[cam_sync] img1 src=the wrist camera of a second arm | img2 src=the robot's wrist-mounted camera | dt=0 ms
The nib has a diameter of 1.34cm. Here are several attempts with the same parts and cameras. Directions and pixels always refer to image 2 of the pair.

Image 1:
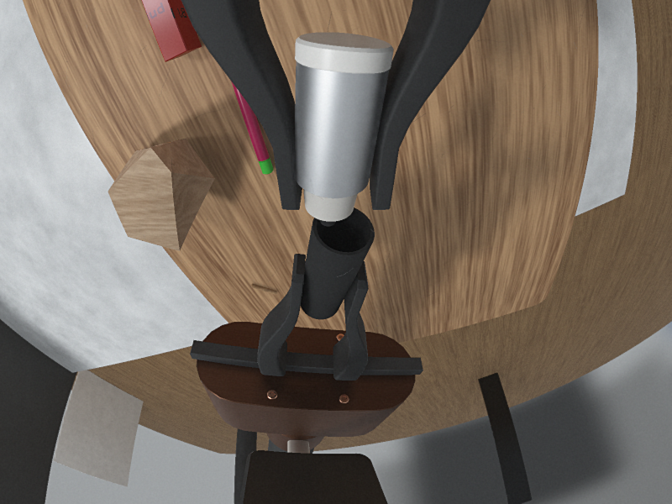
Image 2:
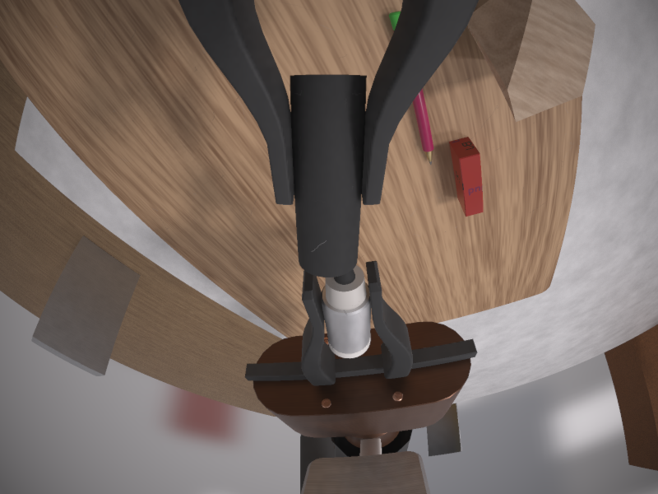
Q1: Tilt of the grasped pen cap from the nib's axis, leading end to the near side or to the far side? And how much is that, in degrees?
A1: 8° to the near side

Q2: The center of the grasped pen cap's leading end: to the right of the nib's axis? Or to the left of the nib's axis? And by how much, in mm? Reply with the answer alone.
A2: 4 mm left
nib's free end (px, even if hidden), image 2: [343, 263]
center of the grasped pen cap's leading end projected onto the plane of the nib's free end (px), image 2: [328, 265]

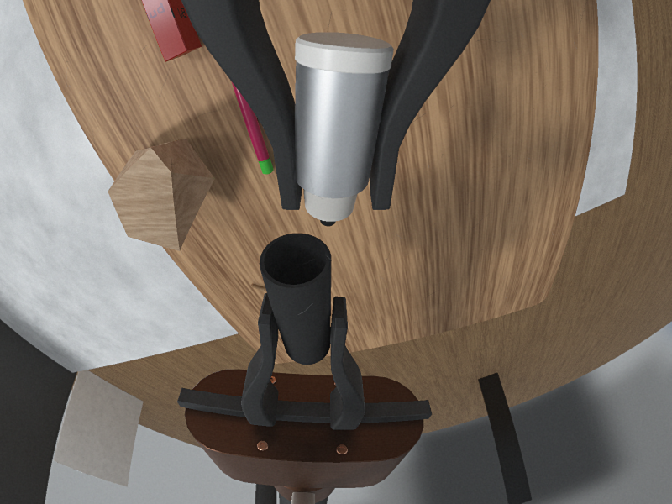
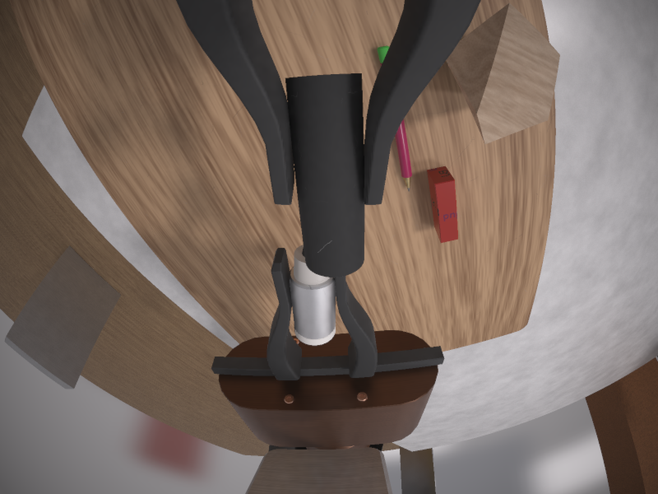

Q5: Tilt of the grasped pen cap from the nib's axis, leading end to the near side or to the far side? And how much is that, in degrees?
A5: 0°

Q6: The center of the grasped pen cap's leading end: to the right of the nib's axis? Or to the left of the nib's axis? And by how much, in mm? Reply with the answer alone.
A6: 7 mm right
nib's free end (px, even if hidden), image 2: [311, 238]
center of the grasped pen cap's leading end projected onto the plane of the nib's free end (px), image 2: [334, 261]

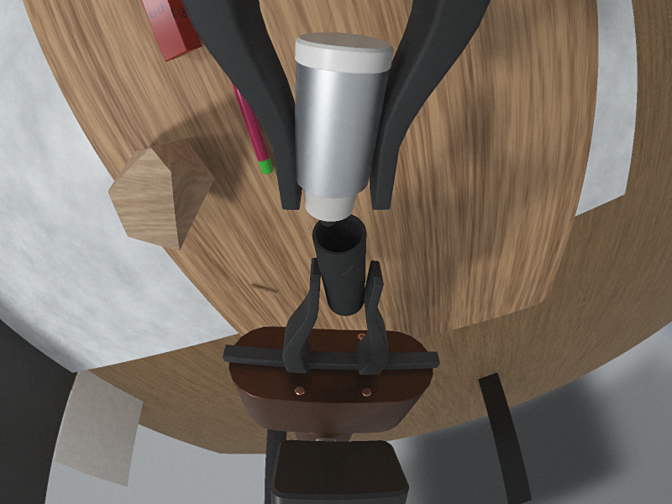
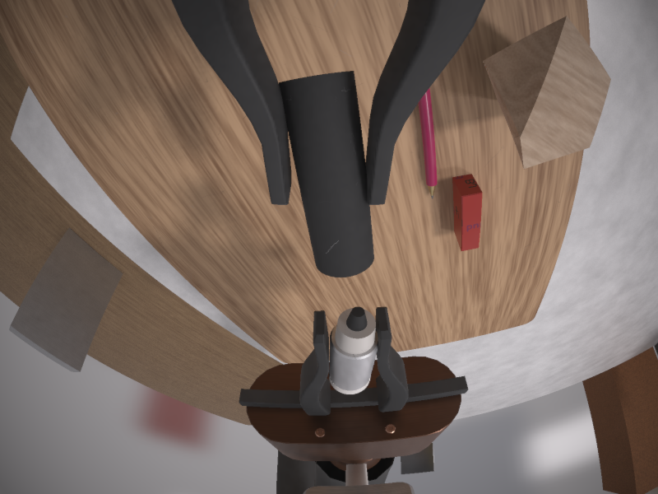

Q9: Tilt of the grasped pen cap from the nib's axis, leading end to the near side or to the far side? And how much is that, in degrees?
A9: 6° to the near side

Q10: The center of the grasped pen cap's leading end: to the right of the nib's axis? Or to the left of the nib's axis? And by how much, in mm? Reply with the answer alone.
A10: 5 mm left
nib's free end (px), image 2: [358, 311]
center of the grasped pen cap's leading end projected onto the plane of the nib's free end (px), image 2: [343, 290]

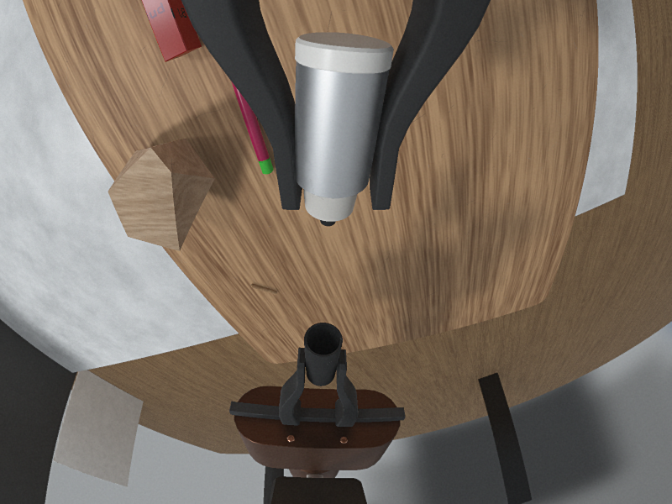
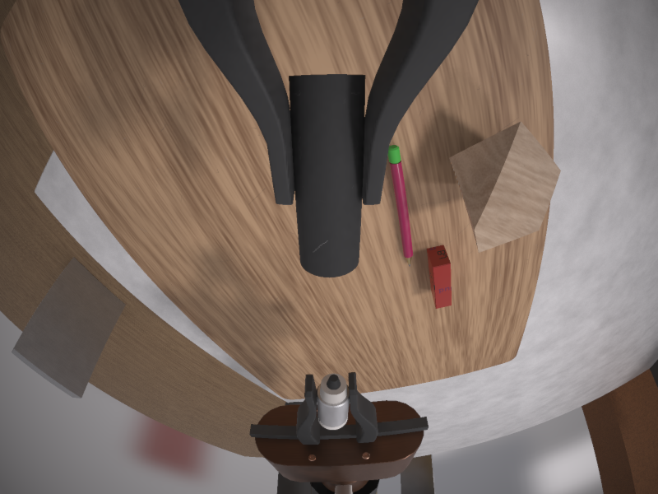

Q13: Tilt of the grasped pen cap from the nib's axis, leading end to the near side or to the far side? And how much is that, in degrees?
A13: 0°

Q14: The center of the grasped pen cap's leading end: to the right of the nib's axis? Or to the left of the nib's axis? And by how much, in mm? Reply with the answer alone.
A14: 2 mm left
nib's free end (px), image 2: [333, 377]
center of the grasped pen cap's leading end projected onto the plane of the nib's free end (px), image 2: [328, 382]

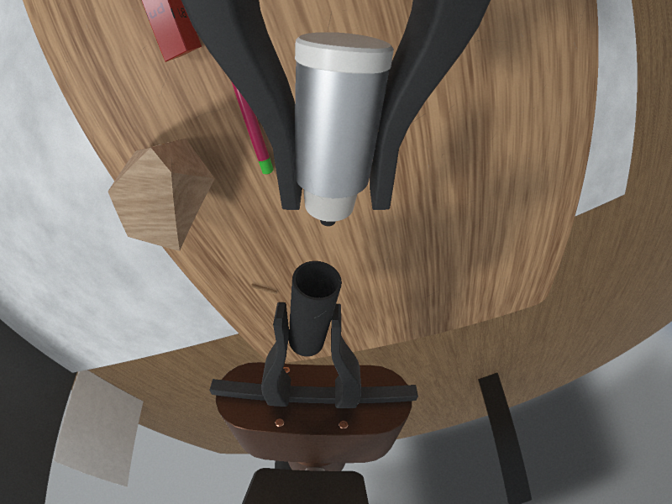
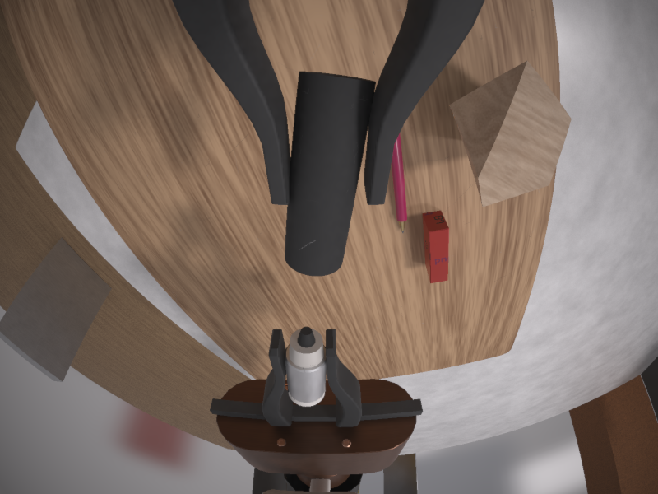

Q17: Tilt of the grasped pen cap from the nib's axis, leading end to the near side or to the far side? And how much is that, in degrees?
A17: 1° to the far side

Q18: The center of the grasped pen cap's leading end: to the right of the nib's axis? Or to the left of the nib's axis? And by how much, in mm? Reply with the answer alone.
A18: 2 mm right
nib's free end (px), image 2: [306, 330]
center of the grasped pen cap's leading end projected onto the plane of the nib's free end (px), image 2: [311, 325]
